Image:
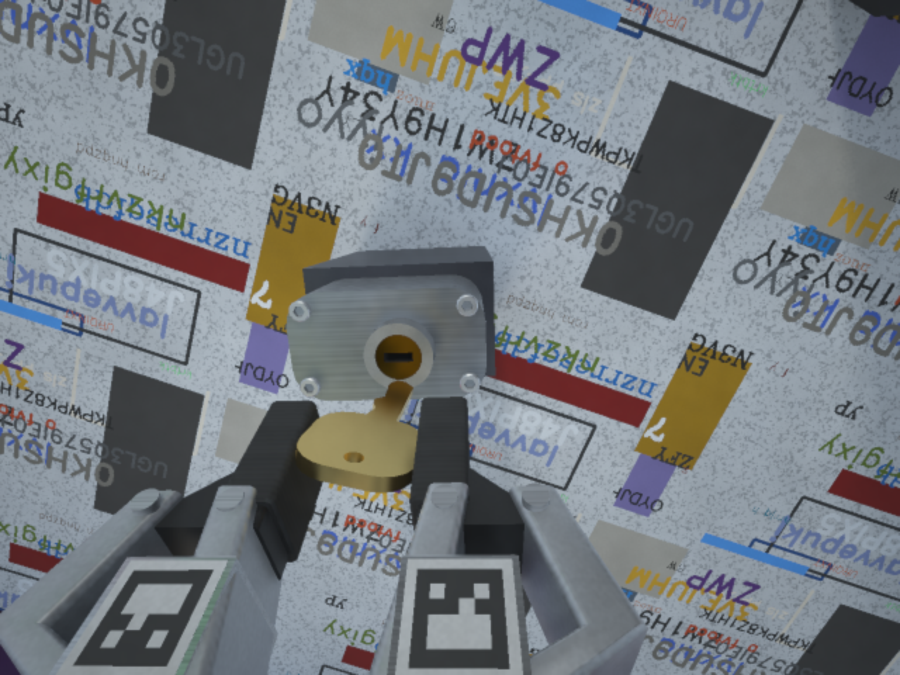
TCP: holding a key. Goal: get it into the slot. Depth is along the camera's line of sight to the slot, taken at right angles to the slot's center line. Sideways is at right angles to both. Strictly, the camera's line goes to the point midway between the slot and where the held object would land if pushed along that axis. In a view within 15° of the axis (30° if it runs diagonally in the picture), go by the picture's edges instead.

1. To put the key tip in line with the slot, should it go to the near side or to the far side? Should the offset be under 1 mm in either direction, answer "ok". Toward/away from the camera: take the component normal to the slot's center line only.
near side
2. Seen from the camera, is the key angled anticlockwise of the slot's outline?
No
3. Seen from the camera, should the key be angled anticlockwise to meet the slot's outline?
Yes
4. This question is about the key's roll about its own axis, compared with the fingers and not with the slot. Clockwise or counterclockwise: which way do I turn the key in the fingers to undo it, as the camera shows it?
counterclockwise
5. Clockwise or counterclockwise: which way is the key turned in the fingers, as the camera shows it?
clockwise
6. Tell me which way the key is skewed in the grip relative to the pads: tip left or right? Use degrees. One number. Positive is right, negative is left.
2.9
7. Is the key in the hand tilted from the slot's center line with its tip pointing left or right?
right
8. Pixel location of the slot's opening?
[398, 357]
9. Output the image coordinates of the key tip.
[401, 384]
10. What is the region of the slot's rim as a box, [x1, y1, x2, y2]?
[383, 352, 413, 362]
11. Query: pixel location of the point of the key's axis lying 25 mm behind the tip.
[380, 418]
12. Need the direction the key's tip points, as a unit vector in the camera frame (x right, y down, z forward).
[0.09, -0.23, 0.97]
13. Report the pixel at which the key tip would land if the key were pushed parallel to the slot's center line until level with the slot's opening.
[402, 381]
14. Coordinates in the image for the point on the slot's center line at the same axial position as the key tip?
[396, 360]
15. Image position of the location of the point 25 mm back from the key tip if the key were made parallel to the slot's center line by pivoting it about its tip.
[386, 422]
